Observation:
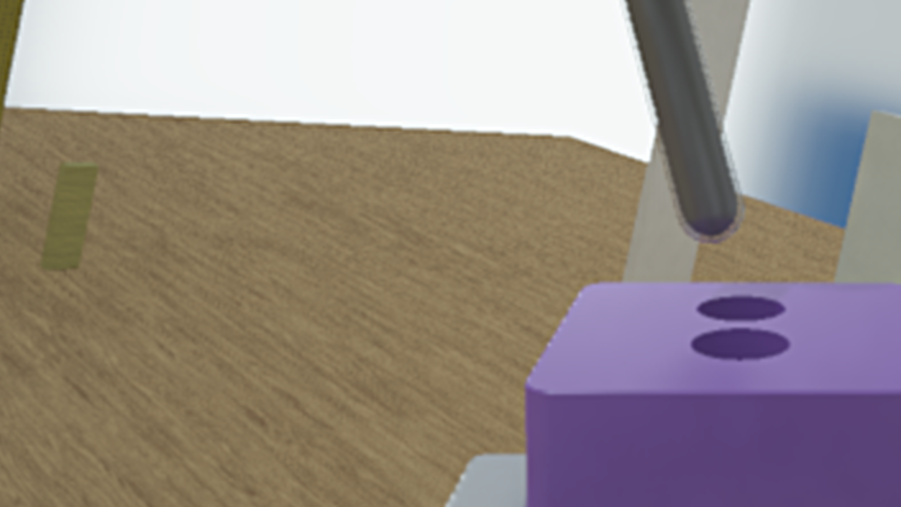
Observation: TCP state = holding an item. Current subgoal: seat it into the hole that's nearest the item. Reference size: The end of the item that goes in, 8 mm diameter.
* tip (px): [719, 241]
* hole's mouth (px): [741, 308]
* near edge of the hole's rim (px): [741, 321]
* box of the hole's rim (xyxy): [696, 296, 785, 321]
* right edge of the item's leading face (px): [734, 237]
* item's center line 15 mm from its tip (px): [685, 117]
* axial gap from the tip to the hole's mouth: 7.5 mm
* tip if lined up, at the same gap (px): [741, 243]
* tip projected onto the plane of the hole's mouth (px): [719, 304]
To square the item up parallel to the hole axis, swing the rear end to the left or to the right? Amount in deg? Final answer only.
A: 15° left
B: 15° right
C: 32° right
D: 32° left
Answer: B
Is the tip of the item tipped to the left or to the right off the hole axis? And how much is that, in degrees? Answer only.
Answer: right, 15°
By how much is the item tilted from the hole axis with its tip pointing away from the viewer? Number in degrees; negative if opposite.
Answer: -3
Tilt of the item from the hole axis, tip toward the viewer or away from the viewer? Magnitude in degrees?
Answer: toward, 3°
